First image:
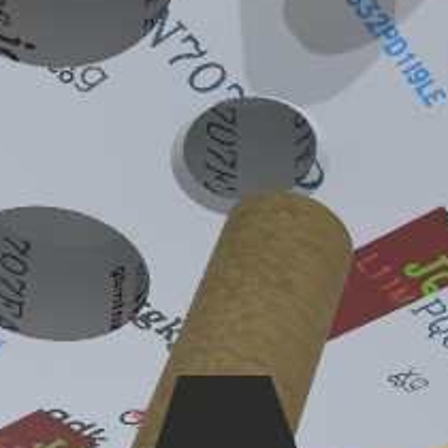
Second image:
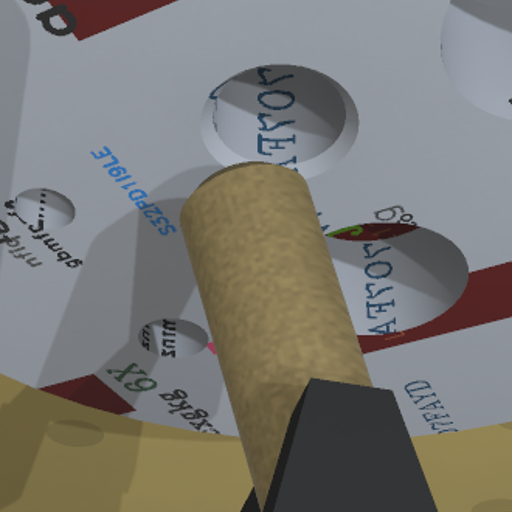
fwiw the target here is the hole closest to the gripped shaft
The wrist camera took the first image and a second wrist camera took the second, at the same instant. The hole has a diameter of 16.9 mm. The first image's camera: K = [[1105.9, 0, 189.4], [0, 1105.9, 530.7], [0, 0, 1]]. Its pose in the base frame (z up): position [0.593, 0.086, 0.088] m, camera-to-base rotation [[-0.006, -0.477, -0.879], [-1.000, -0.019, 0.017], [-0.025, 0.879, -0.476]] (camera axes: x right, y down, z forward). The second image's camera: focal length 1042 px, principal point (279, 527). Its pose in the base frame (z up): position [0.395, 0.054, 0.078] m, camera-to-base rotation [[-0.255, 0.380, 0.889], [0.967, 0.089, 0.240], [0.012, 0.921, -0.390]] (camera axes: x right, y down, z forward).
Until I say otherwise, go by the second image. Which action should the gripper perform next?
Swing the gripped shaft's tail end 15° to the left and 7° nearer to the camera, pivoting on its tip. Move the gripped shaft 4.9 mm to the right and 1.5 mm further from the camera. Then slide it straight in.
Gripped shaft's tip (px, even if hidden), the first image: (292, 232)
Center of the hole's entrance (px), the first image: (249, 160)
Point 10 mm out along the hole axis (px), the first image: (249, 219)
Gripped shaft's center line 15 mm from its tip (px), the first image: (258, 322)
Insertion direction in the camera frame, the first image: [0.03, -0.88, 0.48]
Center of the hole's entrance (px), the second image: (279, 127)
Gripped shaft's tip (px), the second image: (240, 193)
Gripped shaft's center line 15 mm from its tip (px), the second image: (273, 302)
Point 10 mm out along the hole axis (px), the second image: (280, 190)
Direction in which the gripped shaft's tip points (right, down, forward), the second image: [-0.27, -0.93, 0.27]
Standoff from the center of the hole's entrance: 11.7 mm
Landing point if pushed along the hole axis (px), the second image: (240, 118)
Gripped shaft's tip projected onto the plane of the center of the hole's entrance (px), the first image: (290, 162)
